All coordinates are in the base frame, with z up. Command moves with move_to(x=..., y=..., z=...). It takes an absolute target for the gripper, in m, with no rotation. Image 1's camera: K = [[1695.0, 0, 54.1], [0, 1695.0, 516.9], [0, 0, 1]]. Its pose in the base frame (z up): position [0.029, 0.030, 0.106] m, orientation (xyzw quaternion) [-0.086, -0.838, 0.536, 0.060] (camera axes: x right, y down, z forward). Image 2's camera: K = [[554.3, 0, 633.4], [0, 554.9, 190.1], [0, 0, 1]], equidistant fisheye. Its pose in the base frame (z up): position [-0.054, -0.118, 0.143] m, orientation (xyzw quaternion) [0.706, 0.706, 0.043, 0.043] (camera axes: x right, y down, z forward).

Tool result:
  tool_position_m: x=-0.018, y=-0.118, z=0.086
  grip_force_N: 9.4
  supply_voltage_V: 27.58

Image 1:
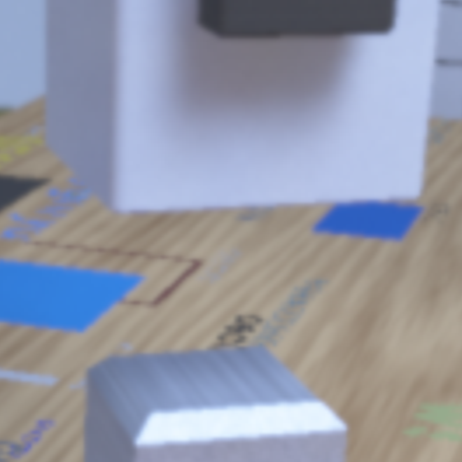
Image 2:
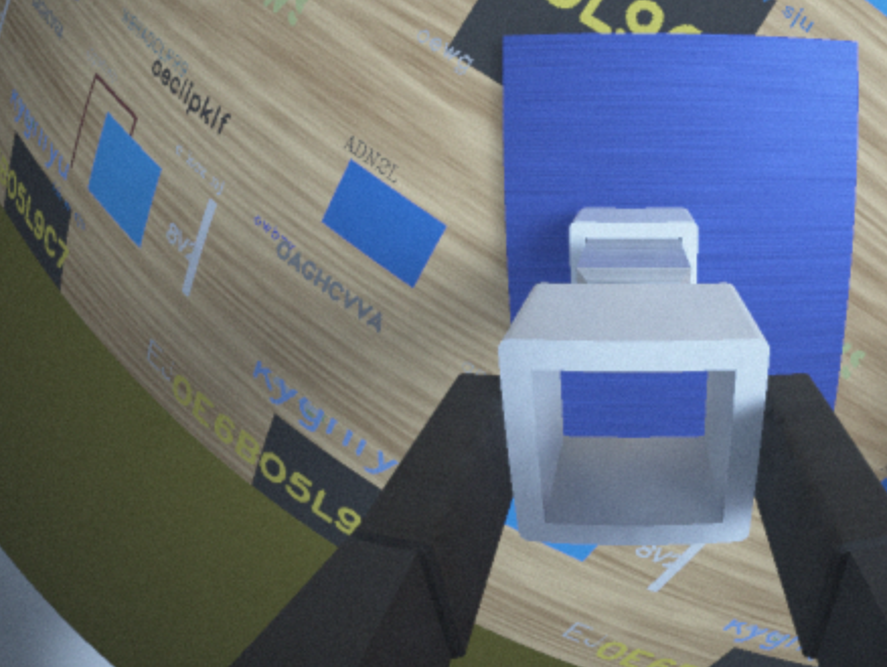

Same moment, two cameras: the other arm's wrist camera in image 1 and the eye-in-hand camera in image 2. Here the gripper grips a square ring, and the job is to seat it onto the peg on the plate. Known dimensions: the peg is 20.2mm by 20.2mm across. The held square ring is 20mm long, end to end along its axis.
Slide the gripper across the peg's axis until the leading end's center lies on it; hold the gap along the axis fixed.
move_to(x=-0.018, y=-0.118, z=0.086)
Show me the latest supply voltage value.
27.58 V
